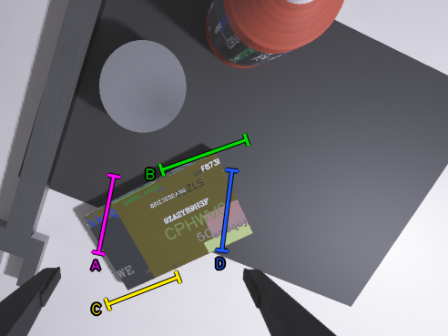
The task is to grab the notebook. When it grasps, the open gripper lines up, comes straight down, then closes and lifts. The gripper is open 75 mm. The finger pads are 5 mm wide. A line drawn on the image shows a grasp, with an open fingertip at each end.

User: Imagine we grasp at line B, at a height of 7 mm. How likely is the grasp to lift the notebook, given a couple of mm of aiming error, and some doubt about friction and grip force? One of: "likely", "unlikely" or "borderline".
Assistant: unlikely
